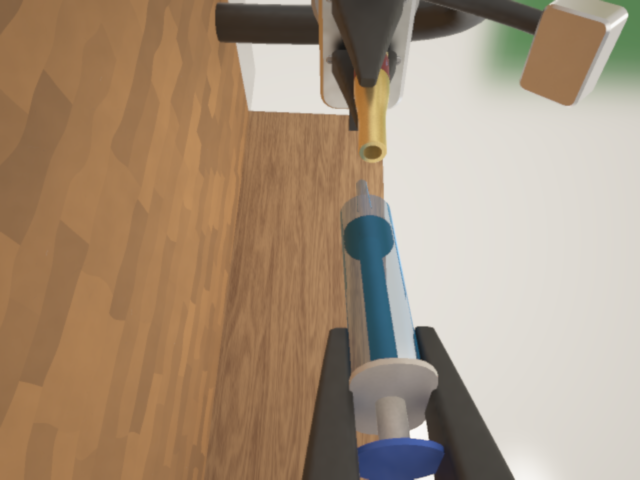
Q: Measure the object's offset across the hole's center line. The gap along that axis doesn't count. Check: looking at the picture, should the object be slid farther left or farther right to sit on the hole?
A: Farther right

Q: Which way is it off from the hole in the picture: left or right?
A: Left

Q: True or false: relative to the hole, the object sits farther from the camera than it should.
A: True

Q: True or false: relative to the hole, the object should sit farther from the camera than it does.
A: False

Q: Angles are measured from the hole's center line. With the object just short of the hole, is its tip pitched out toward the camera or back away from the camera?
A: Back away from the camera

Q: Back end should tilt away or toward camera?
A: away

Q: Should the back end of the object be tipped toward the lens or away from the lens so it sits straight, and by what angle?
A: Away from the lens, 9.3°

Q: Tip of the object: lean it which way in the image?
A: Right

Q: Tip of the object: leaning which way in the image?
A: Left
